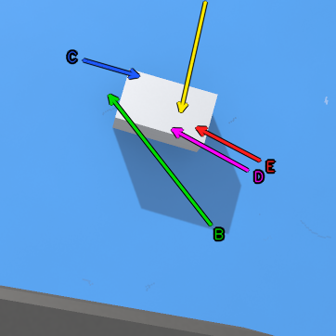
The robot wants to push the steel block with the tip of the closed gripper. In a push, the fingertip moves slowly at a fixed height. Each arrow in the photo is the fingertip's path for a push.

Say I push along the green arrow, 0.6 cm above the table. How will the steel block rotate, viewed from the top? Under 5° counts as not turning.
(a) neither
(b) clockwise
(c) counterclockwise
b

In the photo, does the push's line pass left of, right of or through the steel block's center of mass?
Left of it

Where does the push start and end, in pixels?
From (210, 224) to (109, 95)
